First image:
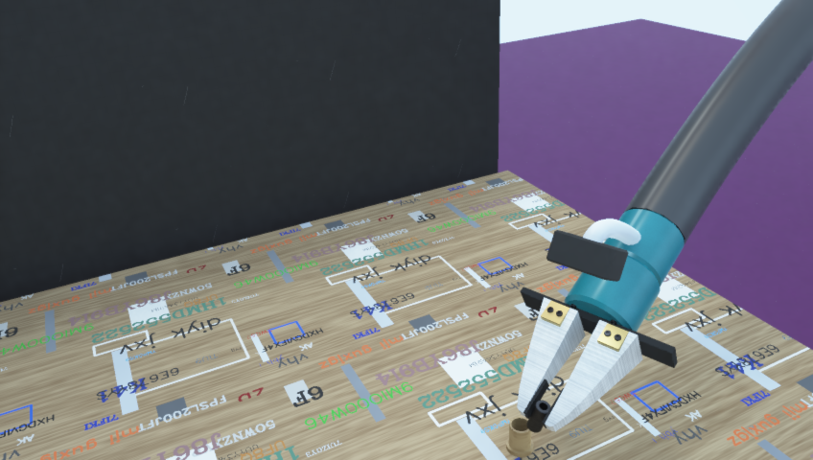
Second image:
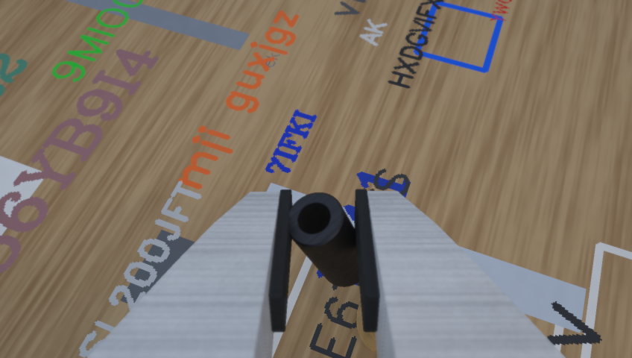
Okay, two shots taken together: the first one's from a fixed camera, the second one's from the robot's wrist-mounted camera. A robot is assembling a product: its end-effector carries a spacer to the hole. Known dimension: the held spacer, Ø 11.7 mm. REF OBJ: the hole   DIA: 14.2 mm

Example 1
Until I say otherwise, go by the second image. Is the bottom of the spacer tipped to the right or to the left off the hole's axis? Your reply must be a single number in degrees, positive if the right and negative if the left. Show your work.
Bottom at [345, 262]
20 mm back along its center line: [320, 227]
If it were straight, that would be at [348, 226]
The difference has a component of 26.7 px to the left
At about 4.98 px/mm, that's 26.7 / 4.98 = 5.4 mm
Its back end leans asin(5.4 / 20) = 16° that way, so its bottom points to the right
So: 16
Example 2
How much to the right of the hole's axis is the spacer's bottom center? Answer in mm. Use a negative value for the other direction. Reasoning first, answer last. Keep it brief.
Bottom at [345, 262], hole at [404, 295]
Gap along the axis ≈ 11.0 mm
Pushed straight in, it lands at [344, 278]
Its miss has a component of 63.0 px to the left
Scale that way ≈ 4.08 px/mm
Offset = 63.0 / 4.08 = 15.4 mm
So: -15.4
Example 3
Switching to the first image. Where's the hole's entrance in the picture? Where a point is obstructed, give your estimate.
[520, 424]
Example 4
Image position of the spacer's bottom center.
[534, 426]
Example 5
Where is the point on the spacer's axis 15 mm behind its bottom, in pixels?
[539, 414]
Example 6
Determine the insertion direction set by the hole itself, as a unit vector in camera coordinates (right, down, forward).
[0.05, 0.88, 0.47]
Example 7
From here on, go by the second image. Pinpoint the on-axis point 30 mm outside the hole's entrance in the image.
[425, 247]
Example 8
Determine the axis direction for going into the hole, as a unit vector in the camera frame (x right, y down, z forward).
[0.02, 0.50, 0.87]
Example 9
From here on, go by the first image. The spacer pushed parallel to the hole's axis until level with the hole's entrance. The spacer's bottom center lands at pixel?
[533, 436]
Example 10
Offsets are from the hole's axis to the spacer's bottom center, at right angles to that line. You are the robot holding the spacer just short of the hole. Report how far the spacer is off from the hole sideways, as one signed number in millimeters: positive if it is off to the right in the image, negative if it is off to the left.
+10.4 mm
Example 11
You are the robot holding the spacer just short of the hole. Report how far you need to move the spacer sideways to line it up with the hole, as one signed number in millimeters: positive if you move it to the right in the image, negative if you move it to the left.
-10.4 mm
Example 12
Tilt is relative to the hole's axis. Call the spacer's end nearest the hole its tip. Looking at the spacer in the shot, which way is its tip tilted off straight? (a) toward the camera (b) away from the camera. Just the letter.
b
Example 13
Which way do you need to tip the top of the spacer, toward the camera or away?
away
